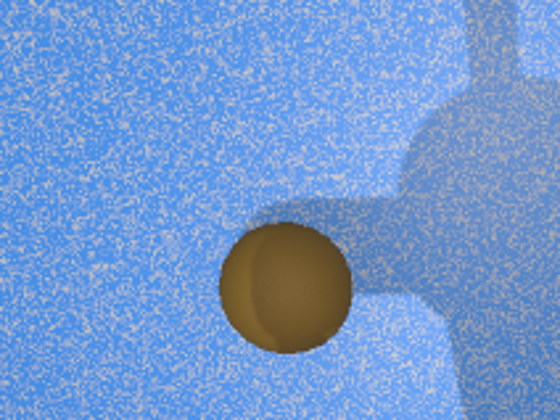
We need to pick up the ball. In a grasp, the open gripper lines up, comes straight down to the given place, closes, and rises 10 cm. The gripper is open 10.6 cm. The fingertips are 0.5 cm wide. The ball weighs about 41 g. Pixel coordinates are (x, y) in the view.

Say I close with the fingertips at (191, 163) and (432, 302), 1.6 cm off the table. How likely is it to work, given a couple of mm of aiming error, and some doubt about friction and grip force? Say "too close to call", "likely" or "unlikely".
too close to call
